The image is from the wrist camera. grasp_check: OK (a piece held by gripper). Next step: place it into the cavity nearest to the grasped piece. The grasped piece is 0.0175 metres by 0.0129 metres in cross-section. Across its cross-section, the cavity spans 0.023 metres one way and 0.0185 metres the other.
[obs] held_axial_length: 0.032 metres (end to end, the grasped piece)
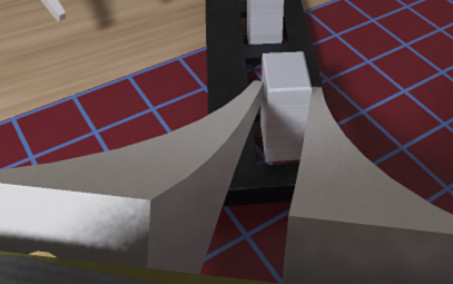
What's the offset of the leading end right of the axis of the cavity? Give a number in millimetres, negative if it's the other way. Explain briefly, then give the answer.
Leading end at [282, 141], cavity at [281, 137]
Gap along the axis ≈ 0.2 mm
Pushed straight in, it lands at [282, 142]
Its miss has a component of 1.2 px right
Scale that way ≈ 2.99 px/mm
Offset = 1.2 / 2.99 = 0.4 mm
Final answer: 0.4
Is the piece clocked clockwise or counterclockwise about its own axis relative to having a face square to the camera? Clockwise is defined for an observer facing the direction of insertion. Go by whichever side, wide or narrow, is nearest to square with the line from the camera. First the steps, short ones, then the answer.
Across its leading end, its midline runs from [264, 142] to [299, 140]
Square to the camera, that would run from [264, 140] to [299, 142]
So it's rolled about 9° counterclockwise
Final answer: counterclockwise
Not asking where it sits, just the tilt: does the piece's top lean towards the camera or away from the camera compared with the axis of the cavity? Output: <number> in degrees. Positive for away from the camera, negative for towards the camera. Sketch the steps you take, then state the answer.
If it were straight, the piece would be seen about 43° from end-on
It's seen about 43° from end-on
Its top leans 43 - 43 = 0°
Final answer: 0
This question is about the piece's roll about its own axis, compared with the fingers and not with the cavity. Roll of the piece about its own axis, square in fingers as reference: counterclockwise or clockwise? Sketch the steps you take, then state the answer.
Across its leading end, its midline runs from [264, 142] to [299, 140]
Square in the fingers, that would run from [265, 140] to [299, 143]
So it's rolled about 13° counterclockwise
Final answer: counterclockwise
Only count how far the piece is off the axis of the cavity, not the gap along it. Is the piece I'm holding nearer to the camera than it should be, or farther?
It's nearer than it should be.
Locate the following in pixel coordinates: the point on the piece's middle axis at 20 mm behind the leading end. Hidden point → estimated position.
[284, 97]
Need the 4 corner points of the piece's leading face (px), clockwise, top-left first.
[262, 125], [296, 123], [303, 159], [267, 161]
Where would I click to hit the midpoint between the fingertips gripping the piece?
[287, 92]
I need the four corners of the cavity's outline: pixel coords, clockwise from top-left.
[251, 114], [303, 111], [313, 161], [256, 165]
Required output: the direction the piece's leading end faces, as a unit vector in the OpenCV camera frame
[-0.06, 0.78, 0.62]
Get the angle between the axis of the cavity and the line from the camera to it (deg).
44°
